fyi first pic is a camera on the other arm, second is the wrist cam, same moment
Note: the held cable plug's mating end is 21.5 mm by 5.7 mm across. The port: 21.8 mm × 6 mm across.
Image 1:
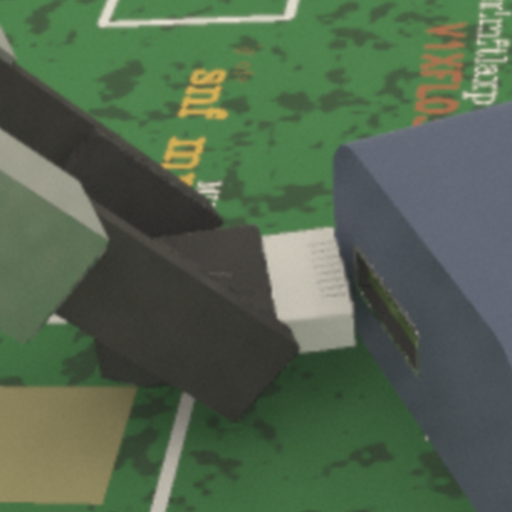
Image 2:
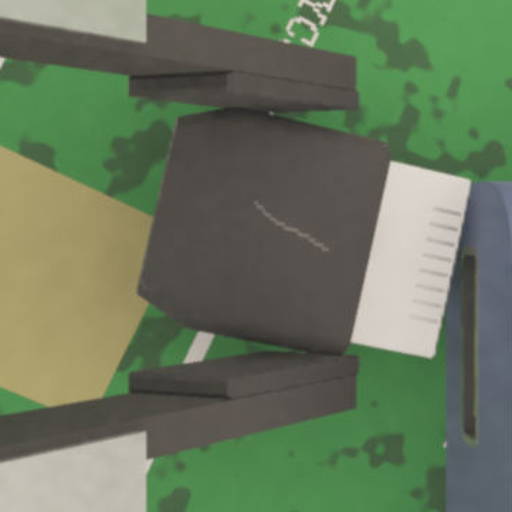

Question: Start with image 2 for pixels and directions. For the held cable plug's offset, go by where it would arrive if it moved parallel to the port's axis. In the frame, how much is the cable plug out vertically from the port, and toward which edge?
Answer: 9 mm, toward the top edge
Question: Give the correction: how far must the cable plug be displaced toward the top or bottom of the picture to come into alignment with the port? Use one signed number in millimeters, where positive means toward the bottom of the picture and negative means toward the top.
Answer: +9 mm
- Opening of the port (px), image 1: (386, 309)
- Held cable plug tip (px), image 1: (344, 284)
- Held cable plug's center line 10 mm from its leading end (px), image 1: (271, 294)
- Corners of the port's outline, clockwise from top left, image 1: (356, 248), (416, 333), (417, 372), (357, 286)
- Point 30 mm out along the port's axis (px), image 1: (169, 367)
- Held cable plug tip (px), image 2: (447, 268)
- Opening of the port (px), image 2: (469, 345)
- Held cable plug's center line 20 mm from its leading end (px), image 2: (282, 232)
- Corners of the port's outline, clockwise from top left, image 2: (463, 253), (476, 255), (476, 440), (463, 433)
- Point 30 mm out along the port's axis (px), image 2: (211, 353)
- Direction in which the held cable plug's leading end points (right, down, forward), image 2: [0.93, 0.22, 0.30]
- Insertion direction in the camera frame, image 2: [0.95, 0.00, 0.31]
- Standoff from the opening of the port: 2 mm
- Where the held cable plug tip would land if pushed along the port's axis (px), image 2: (467, 268)
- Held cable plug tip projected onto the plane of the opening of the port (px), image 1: (361, 280)
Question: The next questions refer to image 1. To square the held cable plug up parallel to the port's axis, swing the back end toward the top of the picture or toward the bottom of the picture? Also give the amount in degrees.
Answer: 7° down
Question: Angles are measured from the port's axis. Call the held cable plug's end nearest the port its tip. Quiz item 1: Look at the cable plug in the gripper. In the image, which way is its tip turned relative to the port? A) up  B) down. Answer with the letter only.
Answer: B
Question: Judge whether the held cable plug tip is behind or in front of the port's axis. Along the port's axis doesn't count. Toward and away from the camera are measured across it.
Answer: Behind
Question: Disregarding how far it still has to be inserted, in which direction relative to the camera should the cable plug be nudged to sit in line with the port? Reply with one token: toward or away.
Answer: toward
